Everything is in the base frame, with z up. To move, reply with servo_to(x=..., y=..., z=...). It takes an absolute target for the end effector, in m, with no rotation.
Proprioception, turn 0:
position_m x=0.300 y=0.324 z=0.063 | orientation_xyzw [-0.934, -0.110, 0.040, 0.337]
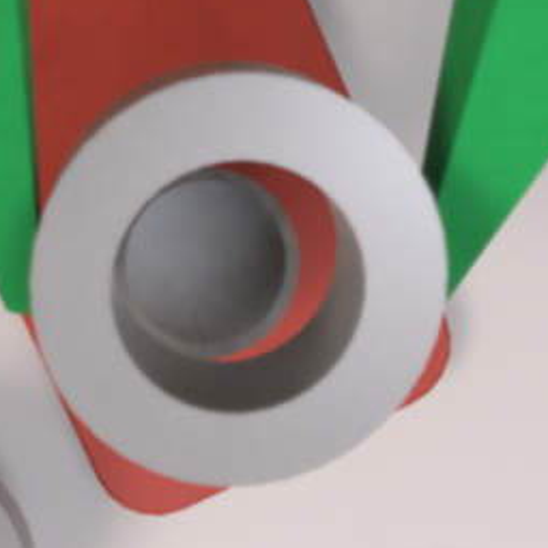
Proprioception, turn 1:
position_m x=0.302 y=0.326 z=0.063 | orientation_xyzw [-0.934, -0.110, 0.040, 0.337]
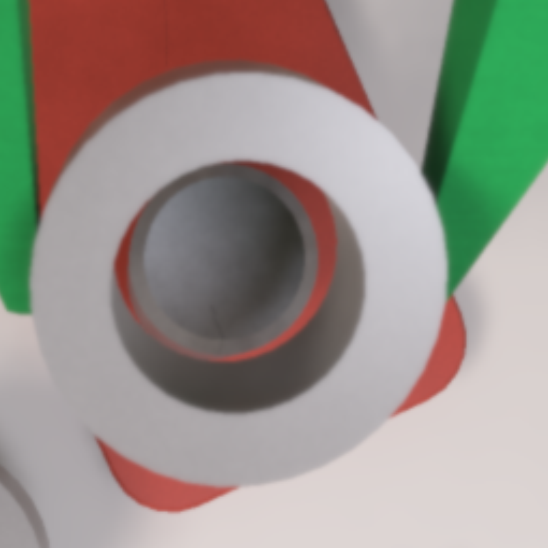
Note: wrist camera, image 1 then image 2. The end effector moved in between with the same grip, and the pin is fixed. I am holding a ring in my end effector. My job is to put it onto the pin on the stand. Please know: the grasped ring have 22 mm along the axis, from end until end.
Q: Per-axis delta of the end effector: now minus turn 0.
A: x=0.002 y=0.002 z=0.000
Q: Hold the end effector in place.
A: servo_to(x=0.302, y=0.326, z=0.063)
